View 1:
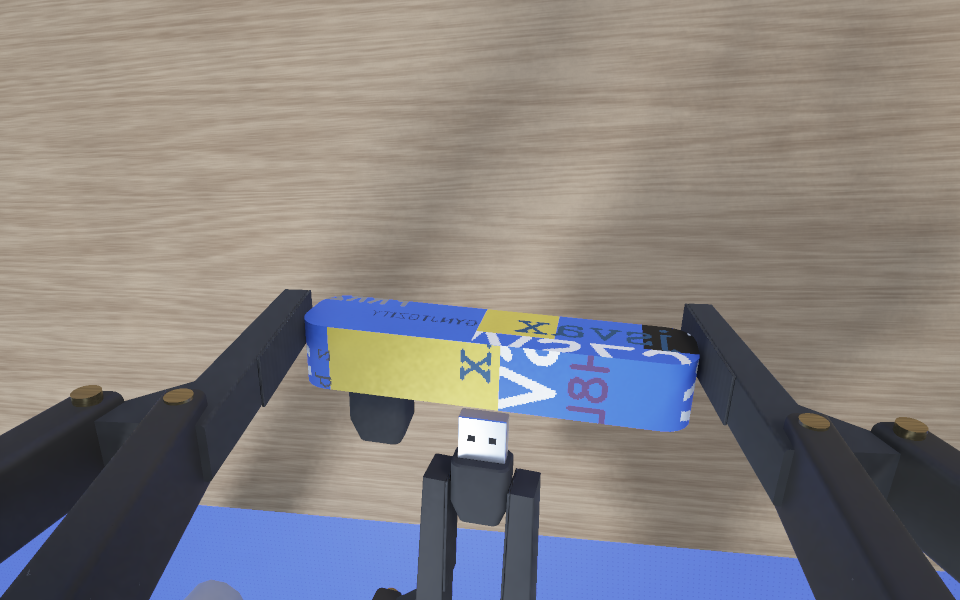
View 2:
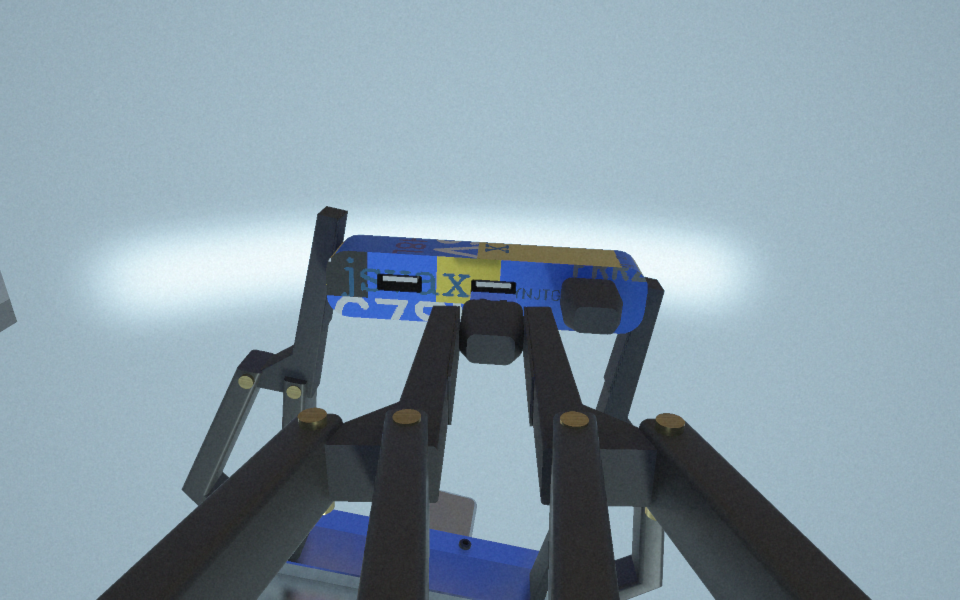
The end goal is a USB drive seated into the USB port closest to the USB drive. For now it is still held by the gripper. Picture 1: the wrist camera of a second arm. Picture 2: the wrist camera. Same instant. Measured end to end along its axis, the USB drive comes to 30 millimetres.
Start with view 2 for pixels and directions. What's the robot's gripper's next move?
It's lined up and straight, so push it straight in.
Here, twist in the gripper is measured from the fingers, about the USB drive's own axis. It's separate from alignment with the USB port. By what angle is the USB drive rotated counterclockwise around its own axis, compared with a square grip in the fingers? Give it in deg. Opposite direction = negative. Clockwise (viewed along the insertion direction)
-2.7
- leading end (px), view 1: [484, 414]
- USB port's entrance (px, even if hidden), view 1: [485, 384]
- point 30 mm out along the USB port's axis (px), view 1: [482, 488]
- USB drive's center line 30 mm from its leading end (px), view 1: [480, 514]
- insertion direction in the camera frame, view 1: [0.03, -0.93, -0.36]
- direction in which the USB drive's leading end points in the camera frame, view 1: [0.03, -0.93, -0.36]
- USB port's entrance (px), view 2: [493, 289]
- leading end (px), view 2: [493, 300]
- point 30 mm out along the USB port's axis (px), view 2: [491, 334]
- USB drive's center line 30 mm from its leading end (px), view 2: [490, 350]
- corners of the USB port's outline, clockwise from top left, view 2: [471, 279], [516, 281], [515, 298], [470, 296]
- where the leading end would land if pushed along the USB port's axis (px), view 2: [493, 289]
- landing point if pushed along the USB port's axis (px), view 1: [485, 384]
